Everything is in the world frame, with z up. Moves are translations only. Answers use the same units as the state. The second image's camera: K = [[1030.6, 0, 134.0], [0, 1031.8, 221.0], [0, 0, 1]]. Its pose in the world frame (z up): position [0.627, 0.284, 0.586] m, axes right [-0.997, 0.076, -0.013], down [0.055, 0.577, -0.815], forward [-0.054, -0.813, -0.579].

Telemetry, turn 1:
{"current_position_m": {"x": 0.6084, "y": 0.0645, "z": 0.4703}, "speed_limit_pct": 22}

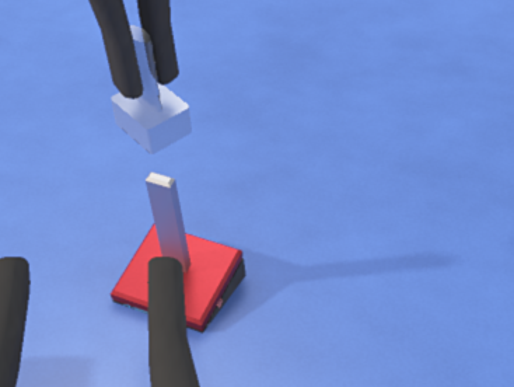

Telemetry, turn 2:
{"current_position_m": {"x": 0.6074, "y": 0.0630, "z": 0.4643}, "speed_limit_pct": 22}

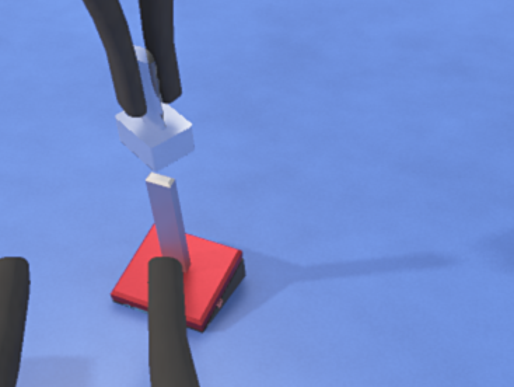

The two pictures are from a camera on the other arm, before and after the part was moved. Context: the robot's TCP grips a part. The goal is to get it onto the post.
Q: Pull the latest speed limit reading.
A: 22%
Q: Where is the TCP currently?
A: {"x": 0.6074, "y": 0.0630, "z": 0.4643}
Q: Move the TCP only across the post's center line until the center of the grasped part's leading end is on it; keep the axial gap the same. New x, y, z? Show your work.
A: Now at {"x": 0.6074, "y": 0.0630, "z": 0.4643}
Move by {"x": 0.0009, "y": 0.0013, "z": -0.0005}
x: 0.6074 + 0.0009 = 0.6083
y: 0.0630 + 0.0013 = 0.0643
z: 0.4643 - 0.0005 = 0.4638
So: {"x": 0.6083, "y": 0.0643, "z": 0.4638}
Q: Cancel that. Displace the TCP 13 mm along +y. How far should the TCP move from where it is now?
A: {"x": 0.0000, "y": 0.0130, "z": 0.0000}
